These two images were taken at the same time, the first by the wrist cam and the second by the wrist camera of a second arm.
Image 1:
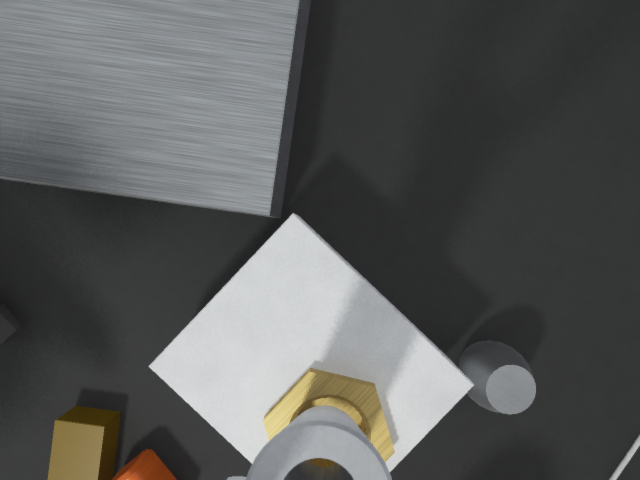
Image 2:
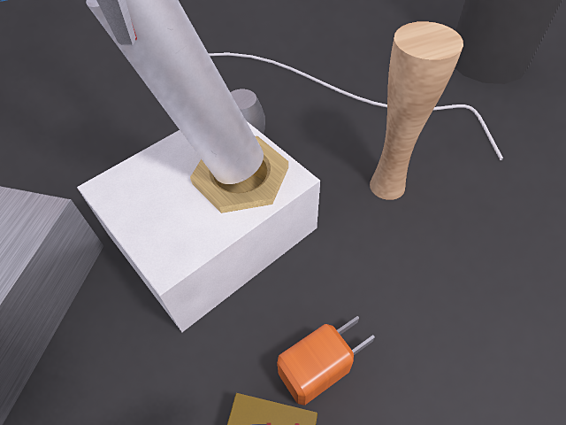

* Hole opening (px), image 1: (328, 436)
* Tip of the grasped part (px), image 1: (324, 445)
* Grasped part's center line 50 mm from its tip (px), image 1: (322, 463)
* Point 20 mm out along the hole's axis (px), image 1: (329, 459)
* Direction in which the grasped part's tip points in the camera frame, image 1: [0.02, 0.30, 0.95]
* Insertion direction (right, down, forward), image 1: [0.01, -0.02, 1.00]
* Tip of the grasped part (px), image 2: (238, 162)
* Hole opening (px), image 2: (239, 169)
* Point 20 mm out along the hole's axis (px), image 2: (235, 144)
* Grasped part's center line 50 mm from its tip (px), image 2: (192, 92)
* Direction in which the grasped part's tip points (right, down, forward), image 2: [0.35, 0.57, 0.75]
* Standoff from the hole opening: 7.7 mm
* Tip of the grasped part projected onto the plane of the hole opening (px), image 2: (239, 171)
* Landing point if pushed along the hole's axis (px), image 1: (324, 436)
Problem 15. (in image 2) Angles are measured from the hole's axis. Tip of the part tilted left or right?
Right
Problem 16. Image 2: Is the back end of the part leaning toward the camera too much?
No
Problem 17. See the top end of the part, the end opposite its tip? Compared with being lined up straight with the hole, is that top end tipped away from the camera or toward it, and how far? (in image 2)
Away from the camera, 5 degrees.
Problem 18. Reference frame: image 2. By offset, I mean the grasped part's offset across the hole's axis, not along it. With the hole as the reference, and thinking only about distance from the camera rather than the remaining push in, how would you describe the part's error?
Closer to the camera than the target
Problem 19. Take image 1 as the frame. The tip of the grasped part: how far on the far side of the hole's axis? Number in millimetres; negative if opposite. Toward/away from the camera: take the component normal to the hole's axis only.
0.2
